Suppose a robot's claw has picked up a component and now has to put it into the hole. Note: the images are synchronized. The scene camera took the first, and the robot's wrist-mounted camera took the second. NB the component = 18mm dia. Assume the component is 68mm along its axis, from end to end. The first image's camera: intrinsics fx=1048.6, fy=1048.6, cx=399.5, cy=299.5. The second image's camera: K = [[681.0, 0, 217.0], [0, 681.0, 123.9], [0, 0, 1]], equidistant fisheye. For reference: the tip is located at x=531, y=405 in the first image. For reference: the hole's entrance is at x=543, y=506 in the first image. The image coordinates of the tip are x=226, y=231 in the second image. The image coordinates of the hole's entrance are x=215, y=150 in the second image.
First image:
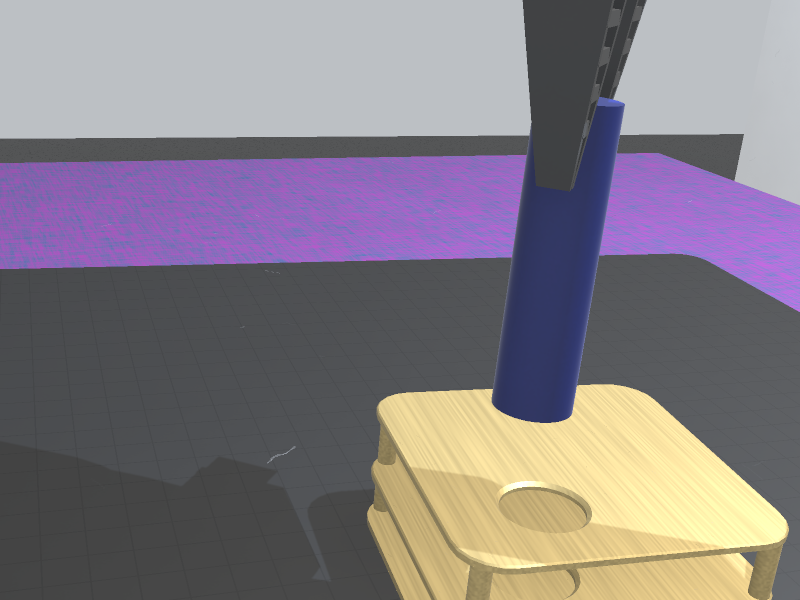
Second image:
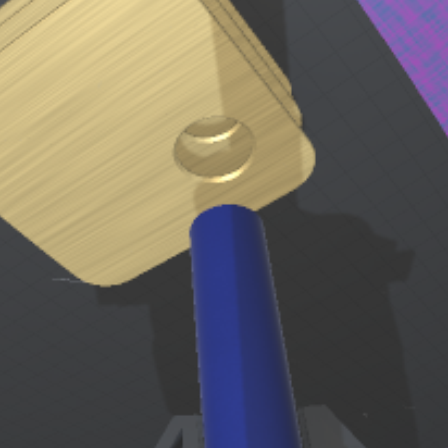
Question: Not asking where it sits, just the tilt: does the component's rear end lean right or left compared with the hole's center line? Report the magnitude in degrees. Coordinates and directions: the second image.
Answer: 2° left
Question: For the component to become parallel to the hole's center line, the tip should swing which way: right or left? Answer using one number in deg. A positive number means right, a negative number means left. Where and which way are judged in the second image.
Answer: -2
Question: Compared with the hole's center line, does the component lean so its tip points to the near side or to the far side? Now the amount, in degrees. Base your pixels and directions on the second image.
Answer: 1° to the far side
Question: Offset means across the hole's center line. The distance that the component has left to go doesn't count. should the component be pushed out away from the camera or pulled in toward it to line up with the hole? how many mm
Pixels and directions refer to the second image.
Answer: pulled in toward the camera, 5.9 mm
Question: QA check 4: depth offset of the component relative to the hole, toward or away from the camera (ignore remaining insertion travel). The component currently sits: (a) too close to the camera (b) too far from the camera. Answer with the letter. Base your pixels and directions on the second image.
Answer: b
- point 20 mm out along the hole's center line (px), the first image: x=555, y=427
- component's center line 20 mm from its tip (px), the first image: x=545, y=320
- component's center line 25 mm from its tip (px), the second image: x=236, y=312
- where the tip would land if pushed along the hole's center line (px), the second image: x=215, y=168
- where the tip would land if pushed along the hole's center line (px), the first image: x=517, y=500
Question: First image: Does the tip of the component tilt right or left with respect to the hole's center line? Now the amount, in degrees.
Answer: 1° left
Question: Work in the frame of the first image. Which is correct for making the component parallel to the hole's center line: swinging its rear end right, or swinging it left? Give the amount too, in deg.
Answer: 1° left
